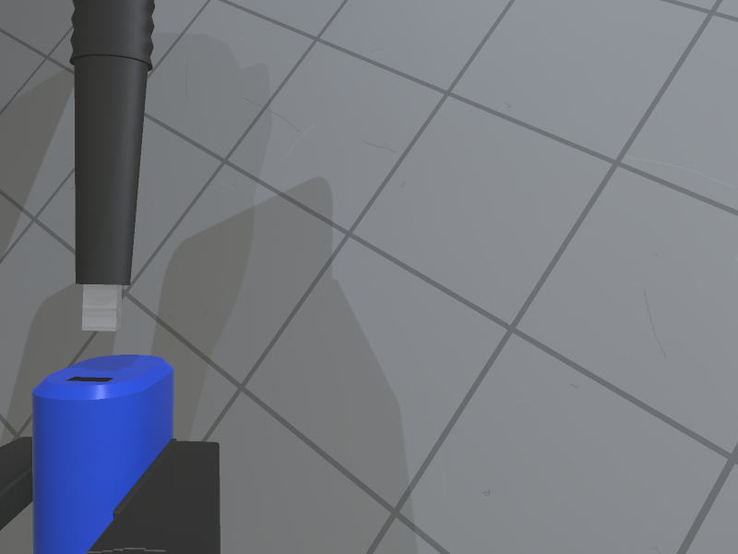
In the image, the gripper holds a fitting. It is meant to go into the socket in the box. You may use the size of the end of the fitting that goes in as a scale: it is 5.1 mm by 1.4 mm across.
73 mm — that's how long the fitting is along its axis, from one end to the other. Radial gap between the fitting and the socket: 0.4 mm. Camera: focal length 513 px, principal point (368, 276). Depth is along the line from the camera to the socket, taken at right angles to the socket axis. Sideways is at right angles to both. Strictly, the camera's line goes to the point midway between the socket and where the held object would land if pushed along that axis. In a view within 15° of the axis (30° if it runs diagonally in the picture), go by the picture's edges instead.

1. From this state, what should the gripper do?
Swing the fitting's back end 5° closer to the camera, pivoting on its tip. Twist it 3° counterclockwise, as seen from its back end. Shift the fitting 1.4 mm left and 3.3 mm closer to the camera. Then guide it straight in.
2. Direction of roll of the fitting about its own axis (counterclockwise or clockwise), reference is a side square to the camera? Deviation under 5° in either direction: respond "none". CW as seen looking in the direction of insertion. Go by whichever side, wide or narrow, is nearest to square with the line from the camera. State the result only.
clockwise
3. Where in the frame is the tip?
(101, 330)
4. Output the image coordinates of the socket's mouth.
(90, 379)
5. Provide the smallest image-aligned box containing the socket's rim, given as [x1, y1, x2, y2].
[65, 376, 114, 381]
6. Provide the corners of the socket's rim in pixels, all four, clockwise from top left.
(65, 380), (74, 376), (114, 377), (107, 381)
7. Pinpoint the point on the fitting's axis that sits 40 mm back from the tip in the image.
(111, 66)
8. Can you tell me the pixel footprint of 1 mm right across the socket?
8.0
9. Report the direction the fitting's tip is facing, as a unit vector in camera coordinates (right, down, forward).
[-0.02, 1.00, -0.03]
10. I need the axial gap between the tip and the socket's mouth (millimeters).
6.4 mm
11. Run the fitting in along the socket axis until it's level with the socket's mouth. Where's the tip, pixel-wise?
(101, 373)
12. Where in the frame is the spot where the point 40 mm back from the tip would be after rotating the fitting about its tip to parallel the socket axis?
(101, 55)
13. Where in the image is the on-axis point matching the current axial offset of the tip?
(90, 334)
